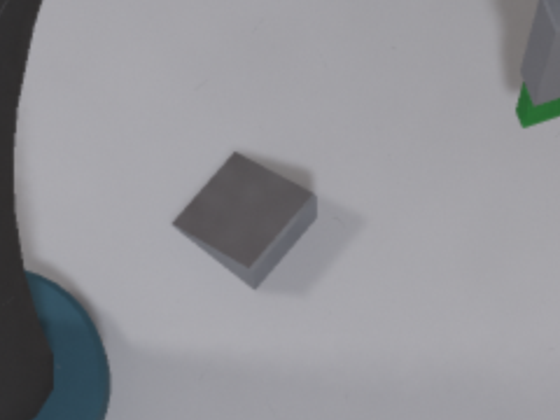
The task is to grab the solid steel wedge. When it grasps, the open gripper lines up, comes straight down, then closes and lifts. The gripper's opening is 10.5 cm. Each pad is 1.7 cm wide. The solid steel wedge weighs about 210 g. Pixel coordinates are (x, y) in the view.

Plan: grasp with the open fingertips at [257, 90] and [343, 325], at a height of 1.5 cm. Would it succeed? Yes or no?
No
